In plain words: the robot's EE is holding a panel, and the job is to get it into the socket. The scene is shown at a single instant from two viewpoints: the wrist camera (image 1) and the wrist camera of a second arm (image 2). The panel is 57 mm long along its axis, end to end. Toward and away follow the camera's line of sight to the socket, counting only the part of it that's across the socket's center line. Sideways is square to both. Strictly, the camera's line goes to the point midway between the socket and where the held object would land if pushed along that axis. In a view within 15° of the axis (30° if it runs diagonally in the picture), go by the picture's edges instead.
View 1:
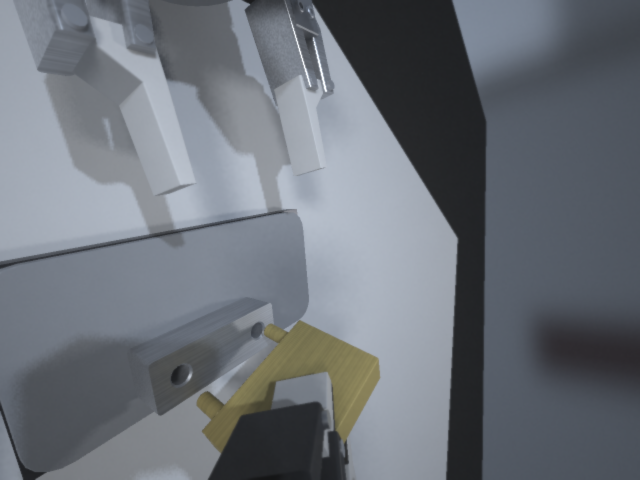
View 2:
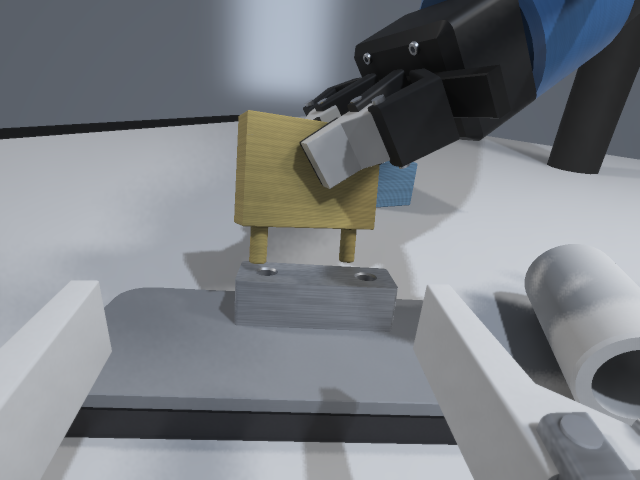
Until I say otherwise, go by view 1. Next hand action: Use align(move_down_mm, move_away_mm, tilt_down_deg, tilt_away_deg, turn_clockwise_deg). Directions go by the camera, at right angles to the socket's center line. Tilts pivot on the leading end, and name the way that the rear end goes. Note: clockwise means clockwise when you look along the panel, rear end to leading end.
align(-1.4, -8.8, -6, -7, 21)

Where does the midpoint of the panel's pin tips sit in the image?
(238, 360)

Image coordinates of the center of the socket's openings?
(224, 350)

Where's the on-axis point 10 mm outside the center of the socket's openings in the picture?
(238, 357)

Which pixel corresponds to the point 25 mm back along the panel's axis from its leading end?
(277, 387)

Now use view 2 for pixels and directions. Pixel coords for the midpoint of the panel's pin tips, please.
(304, 262)

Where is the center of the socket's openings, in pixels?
(316, 274)

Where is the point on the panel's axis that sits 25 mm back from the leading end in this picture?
(308, 203)

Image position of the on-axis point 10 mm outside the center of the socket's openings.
(318, 250)

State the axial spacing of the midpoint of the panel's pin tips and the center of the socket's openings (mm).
2.3

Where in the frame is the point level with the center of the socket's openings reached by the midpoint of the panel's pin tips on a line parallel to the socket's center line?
(303, 267)

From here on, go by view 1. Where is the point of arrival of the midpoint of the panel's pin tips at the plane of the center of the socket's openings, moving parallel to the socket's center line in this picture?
(235, 359)
